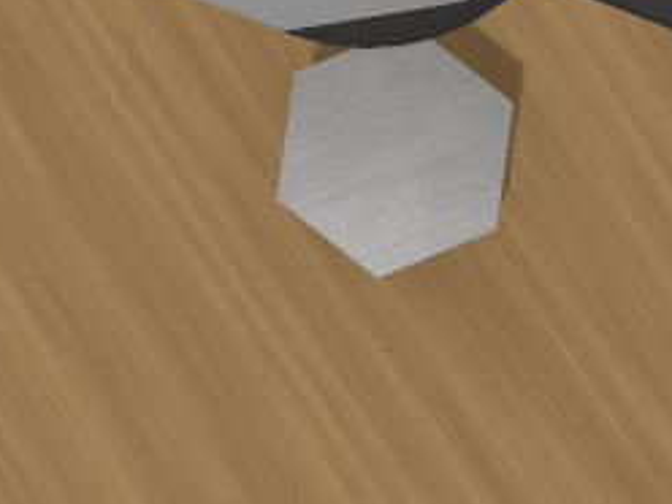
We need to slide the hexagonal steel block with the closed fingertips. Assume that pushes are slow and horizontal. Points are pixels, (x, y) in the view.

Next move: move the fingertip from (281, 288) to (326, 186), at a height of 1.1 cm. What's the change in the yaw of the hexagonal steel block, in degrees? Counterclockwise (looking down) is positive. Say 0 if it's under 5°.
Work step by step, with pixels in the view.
In the view, it goes mostly up.
The center of mass is at (398, 150).
The push's line passes left of the center of mass.
Pushing up, left of the center of mass, turns it clockwise.
Answer: -10
